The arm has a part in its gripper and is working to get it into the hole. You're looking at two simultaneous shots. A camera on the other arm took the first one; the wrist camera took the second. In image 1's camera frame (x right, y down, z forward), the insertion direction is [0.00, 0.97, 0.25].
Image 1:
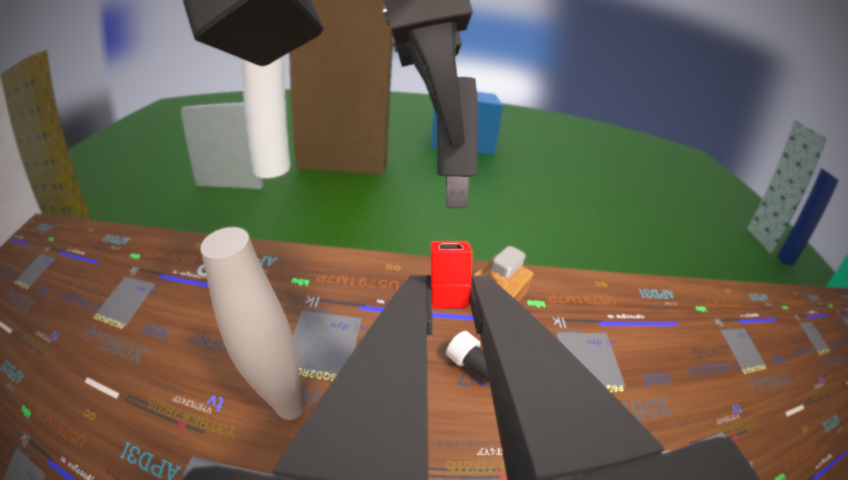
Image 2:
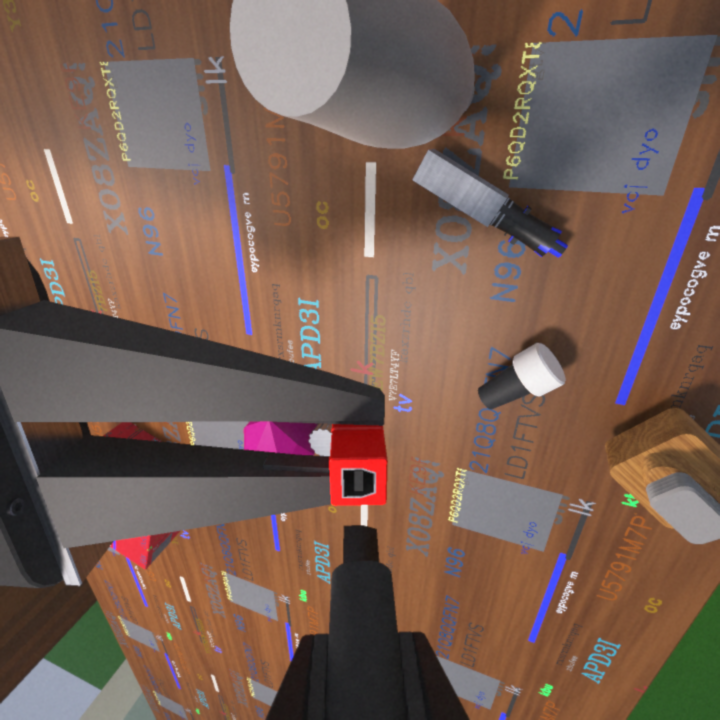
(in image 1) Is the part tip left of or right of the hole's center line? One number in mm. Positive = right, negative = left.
1.9
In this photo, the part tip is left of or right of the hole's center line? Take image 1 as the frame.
Right
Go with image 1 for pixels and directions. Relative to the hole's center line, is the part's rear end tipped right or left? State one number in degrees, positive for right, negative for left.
0
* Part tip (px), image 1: (456, 206)
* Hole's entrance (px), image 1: (450, 246)
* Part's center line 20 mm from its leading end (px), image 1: (456, 154)
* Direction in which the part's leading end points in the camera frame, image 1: [0.00, 0.97, 0.25]
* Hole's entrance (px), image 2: (358, 483)
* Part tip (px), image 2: (360, 537)
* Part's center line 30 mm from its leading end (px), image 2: (364, 687)
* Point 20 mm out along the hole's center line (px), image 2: (360, 546)
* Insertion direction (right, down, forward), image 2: [-0.02, -0.40, 0.91]
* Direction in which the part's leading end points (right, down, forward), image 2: [-0.02, -0.40, 0.91]
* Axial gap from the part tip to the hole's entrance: 15.8 mm
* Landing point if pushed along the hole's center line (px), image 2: (358, 489)
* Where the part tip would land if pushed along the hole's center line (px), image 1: (455, 246)
